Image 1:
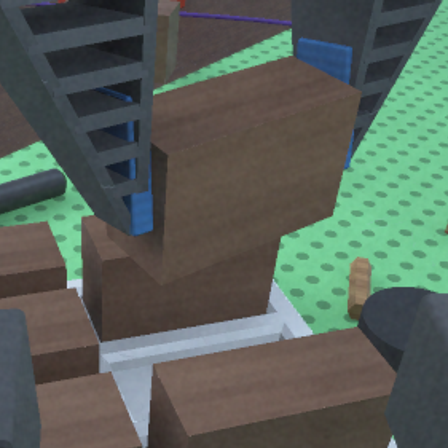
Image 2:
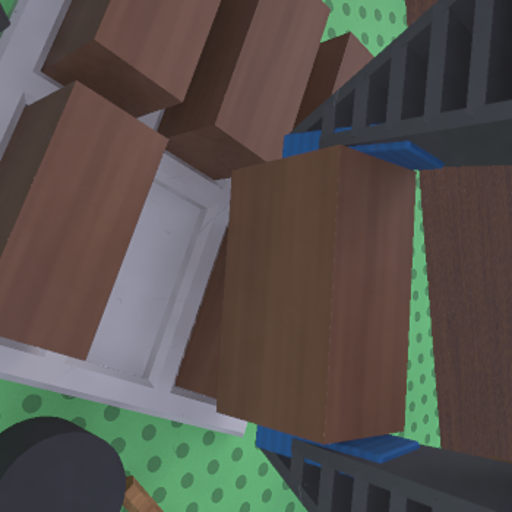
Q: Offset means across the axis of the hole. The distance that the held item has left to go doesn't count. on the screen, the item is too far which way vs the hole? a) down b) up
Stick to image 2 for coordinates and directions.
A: a

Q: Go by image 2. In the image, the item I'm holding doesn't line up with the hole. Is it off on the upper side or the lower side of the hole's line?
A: lower

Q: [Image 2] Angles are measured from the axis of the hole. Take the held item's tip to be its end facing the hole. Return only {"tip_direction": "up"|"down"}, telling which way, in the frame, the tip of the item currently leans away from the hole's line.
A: {"tip_direction": "down"}

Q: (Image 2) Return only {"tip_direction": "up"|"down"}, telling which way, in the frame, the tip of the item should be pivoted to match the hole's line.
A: {"tip_direction": "up"}

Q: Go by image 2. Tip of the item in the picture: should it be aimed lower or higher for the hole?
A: higher

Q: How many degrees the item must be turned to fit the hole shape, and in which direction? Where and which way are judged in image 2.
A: 16° clockwise

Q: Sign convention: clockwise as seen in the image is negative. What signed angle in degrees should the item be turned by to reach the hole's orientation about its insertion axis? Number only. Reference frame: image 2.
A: -16

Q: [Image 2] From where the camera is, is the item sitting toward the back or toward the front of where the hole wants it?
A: back

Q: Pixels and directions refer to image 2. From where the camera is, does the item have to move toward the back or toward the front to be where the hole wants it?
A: front

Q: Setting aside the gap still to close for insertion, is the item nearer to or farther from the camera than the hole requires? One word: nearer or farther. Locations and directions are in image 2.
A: farther
